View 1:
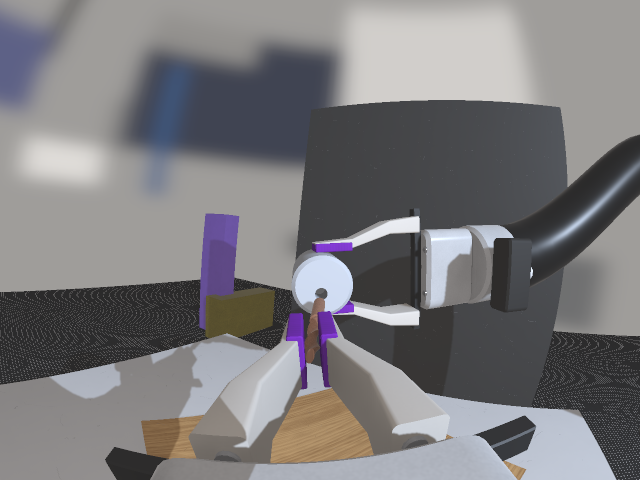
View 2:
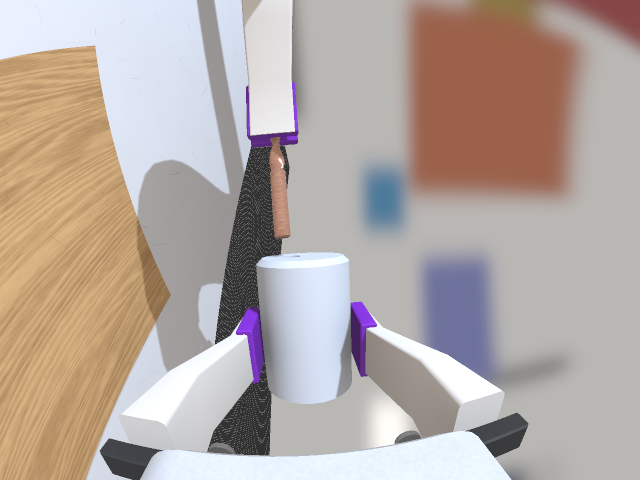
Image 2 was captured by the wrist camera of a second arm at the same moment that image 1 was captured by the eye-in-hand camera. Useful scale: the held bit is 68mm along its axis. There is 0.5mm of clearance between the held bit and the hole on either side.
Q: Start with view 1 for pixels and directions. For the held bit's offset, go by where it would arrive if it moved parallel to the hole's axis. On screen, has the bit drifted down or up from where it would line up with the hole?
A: Down
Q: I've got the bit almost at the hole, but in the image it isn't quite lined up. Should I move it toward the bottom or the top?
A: top
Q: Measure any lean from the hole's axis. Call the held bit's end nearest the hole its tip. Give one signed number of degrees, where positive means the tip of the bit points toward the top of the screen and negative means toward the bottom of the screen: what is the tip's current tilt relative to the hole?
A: 3
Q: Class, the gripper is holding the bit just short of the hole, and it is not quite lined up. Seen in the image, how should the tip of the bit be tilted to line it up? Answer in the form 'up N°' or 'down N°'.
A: down 3°
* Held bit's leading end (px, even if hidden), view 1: (319, 302)
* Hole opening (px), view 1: (321, 294)
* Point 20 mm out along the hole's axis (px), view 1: (324, 302)
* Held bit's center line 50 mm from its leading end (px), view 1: (313, 337)
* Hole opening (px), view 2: (291, 256)
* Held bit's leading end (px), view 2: (282, 237)
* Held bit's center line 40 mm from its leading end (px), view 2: (276, 151)
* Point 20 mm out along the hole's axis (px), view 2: (289, 209)
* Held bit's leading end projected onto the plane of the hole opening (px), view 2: (283, 256)
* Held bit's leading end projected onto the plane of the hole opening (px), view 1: (318, 299)
